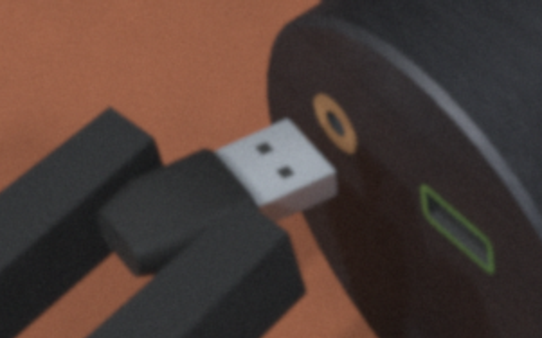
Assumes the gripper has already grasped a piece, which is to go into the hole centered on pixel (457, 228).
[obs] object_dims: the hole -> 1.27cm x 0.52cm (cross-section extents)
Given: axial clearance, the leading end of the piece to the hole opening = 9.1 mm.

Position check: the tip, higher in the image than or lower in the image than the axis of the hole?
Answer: higher
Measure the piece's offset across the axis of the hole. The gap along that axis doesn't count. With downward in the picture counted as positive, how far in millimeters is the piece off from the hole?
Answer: -18 mm
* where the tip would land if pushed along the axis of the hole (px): (366, 120)
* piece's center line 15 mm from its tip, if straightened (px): (222, 215)
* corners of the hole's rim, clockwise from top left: (425, 189), (487, 242), (489, 268), (428, 215)
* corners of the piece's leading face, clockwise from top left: (288, 117), (336, 170), (337, 195), (289, 142)
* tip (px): (312, 156)
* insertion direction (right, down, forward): [0.76, -0.55, 0.34]
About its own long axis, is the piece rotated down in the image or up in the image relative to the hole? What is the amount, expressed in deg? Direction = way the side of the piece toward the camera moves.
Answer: 1 degree up
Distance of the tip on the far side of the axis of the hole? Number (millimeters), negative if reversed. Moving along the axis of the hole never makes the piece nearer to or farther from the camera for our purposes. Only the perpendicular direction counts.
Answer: 6
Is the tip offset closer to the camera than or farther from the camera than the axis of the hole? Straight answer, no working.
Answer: farther
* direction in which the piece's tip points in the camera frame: [0.83, -0.43, 0.36]
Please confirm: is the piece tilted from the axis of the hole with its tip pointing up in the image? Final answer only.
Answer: no
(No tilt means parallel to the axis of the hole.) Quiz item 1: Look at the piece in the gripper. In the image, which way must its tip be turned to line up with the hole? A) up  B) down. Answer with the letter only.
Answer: A
